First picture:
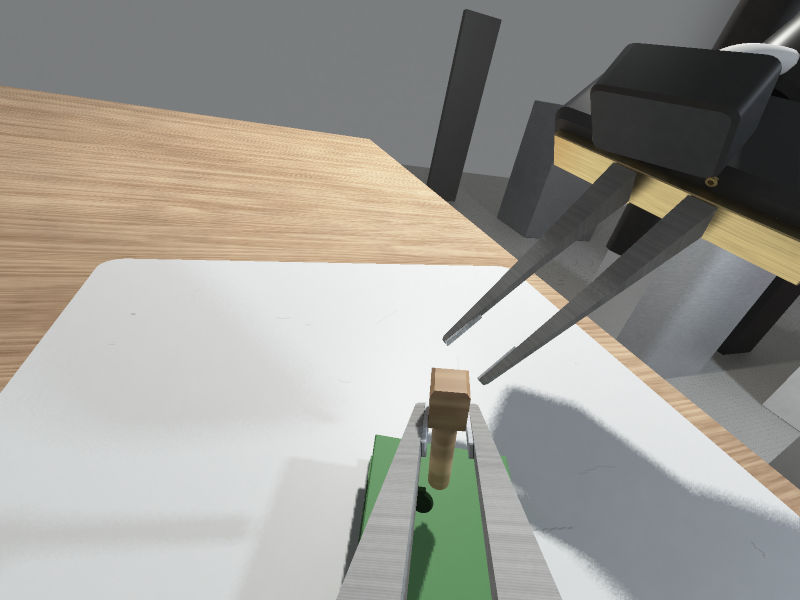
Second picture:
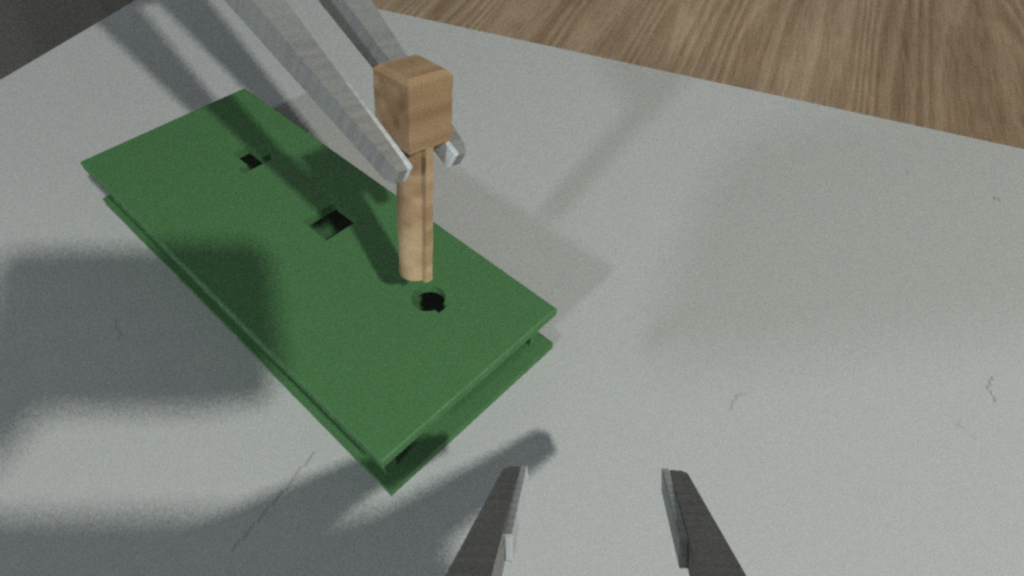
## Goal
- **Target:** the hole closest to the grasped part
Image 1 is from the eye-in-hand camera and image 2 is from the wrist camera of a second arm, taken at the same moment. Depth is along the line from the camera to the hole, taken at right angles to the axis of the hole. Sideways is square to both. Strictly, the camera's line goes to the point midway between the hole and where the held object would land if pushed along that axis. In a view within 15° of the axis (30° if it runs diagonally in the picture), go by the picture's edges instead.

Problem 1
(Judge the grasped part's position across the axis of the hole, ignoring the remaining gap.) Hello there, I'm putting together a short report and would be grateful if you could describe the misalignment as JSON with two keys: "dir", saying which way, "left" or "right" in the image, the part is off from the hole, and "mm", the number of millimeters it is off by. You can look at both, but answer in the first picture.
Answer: {"dir": "right", "mm": 3}

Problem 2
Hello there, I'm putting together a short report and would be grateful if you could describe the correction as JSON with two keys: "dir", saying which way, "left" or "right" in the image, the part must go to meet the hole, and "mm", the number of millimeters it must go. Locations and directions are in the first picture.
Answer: {"dir": "left", "mm": 3}

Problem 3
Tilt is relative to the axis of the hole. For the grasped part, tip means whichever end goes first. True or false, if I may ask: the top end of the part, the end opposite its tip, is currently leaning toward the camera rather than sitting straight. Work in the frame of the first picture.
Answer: True

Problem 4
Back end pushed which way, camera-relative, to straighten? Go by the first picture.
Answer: Away from the camera.

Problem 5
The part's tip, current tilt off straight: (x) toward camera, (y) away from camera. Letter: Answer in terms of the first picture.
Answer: y

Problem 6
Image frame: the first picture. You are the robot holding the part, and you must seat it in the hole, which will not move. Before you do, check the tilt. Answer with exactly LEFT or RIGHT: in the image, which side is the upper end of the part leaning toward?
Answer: LEFT

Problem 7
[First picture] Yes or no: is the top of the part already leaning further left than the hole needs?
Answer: yes

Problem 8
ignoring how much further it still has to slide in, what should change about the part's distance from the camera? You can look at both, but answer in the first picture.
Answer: make it closer

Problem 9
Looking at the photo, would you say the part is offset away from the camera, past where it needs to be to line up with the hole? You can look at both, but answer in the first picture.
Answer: Yes

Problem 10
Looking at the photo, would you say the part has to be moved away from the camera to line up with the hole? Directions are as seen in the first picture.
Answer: No
